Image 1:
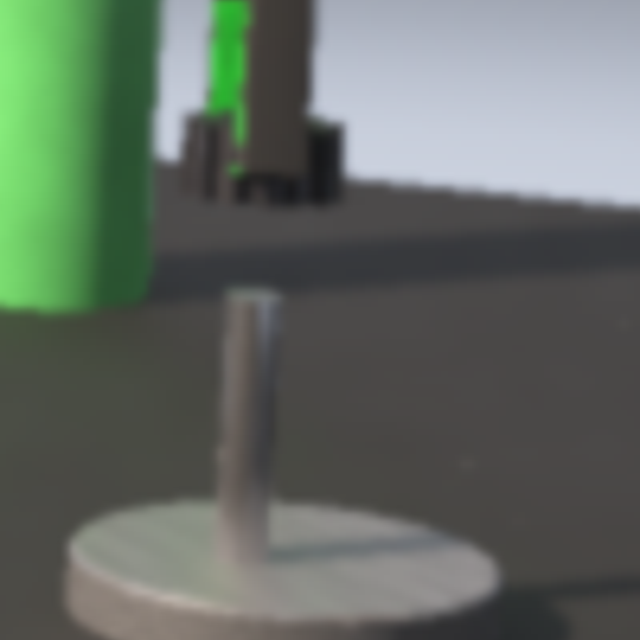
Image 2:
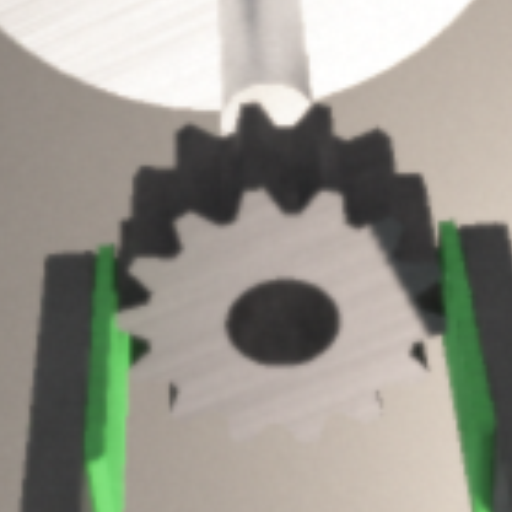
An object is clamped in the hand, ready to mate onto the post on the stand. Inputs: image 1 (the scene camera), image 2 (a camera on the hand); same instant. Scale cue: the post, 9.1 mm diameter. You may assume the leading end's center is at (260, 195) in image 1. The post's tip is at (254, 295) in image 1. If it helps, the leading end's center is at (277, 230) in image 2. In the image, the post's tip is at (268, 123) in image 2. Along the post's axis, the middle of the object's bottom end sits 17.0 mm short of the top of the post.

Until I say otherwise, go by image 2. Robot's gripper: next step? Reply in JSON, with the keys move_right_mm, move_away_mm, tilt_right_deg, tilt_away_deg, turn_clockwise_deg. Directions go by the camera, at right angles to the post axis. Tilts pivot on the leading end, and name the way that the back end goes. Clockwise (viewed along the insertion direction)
{"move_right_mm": 0.0, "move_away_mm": -0.1, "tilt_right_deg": 0, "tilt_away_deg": 0, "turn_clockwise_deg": 0}
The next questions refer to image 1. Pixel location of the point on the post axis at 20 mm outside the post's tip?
(261, 178)
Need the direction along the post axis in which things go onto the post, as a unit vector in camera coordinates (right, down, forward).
[-0.05, 1.00, 0.09]
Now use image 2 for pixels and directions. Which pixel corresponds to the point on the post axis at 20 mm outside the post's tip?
(278, 250)
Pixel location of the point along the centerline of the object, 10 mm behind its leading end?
(281, 302)
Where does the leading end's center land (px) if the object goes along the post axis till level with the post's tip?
(269, 124)
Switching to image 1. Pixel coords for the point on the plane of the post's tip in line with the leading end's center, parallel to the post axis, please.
(254, 295)
